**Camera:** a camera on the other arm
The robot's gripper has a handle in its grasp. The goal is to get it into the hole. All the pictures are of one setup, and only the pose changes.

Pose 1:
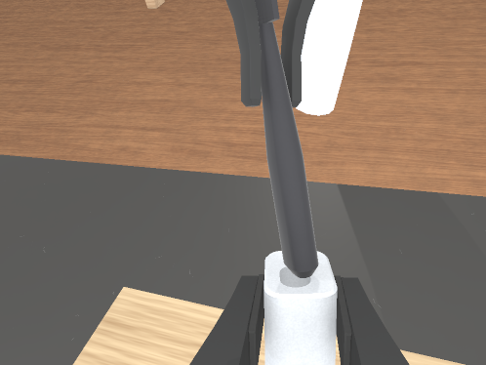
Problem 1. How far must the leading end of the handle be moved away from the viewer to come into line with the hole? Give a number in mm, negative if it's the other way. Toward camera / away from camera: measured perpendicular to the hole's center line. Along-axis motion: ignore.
-1.4
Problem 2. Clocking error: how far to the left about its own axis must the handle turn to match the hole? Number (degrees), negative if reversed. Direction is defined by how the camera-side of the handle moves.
27
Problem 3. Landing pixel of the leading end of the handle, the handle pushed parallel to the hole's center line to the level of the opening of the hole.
x=302, y=274
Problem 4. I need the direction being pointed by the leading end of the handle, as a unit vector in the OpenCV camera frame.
[0.15, 0.97, 0.19]

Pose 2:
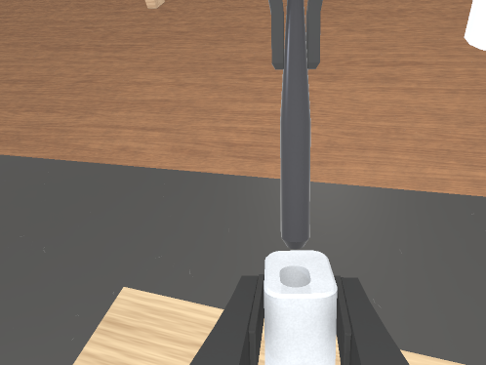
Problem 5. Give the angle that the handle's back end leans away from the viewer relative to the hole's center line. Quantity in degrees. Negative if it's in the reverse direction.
0
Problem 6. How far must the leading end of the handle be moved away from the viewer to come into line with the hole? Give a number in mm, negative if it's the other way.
0.0
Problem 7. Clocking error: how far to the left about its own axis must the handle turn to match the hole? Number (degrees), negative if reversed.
0
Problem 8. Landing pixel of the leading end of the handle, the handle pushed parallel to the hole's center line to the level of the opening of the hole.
x=294, y=275
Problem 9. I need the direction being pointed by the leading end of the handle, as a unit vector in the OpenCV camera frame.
[0.01, 0.98, 0.20]

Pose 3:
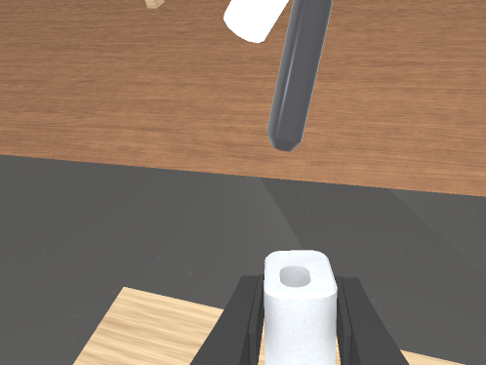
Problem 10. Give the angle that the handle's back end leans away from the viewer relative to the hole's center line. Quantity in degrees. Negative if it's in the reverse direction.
-1
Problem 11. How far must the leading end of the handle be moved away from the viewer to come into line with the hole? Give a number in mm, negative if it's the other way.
6.1
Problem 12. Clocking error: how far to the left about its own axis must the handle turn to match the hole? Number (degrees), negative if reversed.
16
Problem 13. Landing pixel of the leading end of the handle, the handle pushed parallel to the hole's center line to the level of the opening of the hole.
x=282, y=283
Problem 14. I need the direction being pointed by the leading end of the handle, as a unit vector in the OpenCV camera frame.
[-0.21, 0.95, 0.22]

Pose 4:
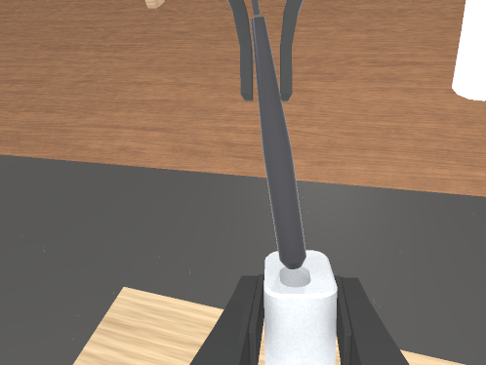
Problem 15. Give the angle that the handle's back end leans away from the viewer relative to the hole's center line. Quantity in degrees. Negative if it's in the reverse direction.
-1
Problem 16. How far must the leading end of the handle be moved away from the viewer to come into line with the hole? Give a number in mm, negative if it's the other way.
-4.8
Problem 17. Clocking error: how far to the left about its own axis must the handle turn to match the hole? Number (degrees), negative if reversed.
0
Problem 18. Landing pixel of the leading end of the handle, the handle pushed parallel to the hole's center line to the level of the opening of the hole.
x=293, y=270
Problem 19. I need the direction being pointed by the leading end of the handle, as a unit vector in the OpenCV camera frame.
[0.14, 0.97, 0.21]

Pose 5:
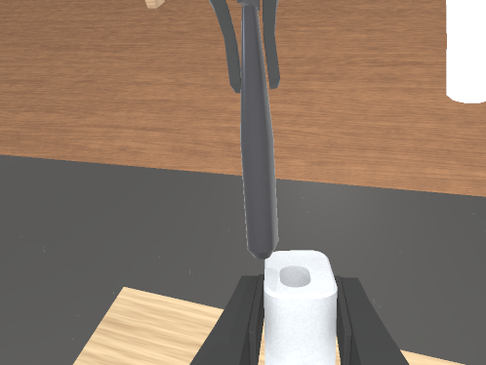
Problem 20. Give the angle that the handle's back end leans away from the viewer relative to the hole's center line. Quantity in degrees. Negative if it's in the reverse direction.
0
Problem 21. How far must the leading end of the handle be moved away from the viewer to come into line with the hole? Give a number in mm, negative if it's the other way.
-6.2
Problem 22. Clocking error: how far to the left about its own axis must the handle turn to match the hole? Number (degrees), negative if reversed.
-16
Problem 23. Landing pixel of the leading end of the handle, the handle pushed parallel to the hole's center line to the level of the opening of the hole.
x=264, y=268
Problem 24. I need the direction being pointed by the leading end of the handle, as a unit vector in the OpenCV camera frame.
[0.05, 0.98, 0.20]

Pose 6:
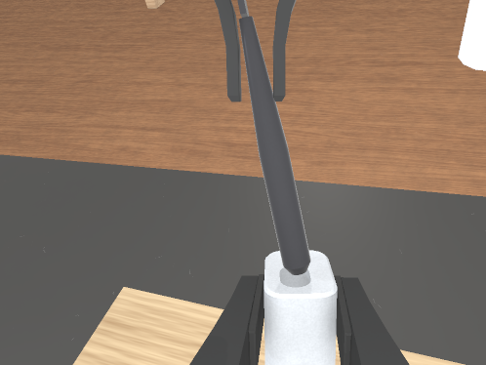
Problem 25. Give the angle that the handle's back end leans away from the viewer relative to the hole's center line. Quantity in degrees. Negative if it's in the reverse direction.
1
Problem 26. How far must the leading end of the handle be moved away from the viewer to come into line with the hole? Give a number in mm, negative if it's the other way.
1.0
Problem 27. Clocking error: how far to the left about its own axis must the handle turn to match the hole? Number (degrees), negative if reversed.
-1
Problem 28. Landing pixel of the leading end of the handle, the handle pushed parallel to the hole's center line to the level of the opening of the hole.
x=298, y=277
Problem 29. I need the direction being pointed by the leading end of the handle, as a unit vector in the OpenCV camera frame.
[0.20, 0.96, 0.18]

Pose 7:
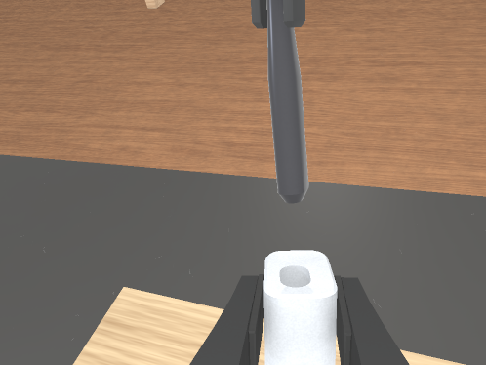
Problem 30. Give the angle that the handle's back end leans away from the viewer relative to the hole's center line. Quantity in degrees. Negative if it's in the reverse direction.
1
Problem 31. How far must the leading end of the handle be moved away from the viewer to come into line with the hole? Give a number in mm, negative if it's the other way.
-7.2
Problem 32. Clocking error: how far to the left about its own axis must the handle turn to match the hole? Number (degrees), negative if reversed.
-18
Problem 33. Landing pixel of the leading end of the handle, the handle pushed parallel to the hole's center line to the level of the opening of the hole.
x=294, y=267
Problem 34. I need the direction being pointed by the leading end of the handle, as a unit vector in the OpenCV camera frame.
[0.08, 0.98, 0.17]

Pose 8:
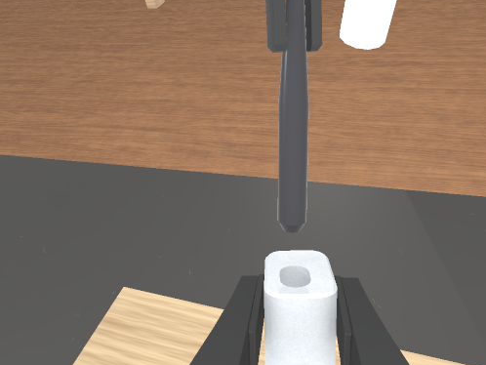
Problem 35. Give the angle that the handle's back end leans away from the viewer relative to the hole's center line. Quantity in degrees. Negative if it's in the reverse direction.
0
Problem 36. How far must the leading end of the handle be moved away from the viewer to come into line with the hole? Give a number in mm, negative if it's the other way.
-1.2
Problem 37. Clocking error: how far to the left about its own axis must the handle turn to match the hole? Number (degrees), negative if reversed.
-3
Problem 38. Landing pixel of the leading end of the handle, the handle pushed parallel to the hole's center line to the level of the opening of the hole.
x=291, y=274
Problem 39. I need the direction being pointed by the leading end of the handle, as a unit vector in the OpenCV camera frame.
[-0.01, 0.98, 0.20]
